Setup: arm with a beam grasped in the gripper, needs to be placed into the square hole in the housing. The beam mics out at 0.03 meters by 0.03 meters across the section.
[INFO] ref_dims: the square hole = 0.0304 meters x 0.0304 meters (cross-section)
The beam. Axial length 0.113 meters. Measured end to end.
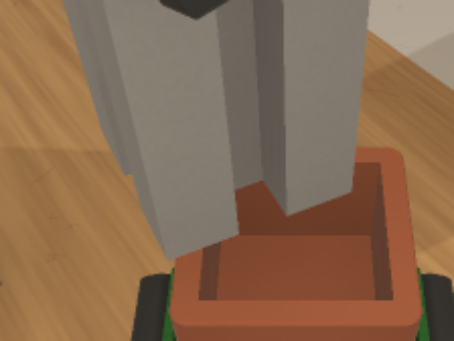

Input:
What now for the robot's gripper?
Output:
Turn the beam 26.8 deg clockwise, as seen from its rear end. Move the beam 11.2 mm to the right and 5.4 mm toward the viewer. Then slide it straight in.

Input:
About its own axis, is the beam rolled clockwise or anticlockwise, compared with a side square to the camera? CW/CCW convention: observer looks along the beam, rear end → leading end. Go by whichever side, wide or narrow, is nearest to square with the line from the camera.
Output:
Anticlockwise
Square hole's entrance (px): (295, 226)
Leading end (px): (222, 161)
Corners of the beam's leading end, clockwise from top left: (102, 132), (267, 80), (351, 191), (167, 261)
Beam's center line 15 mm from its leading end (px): (213, 81)
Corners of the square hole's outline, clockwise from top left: (211, 162), (380, 162), (393, 300), (198, 300)
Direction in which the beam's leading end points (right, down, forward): [0.00, 0.55, 0.83]
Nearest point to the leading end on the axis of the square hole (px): (295, 181)
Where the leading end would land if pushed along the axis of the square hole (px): (228, 206)
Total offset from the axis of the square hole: 12.5 mm
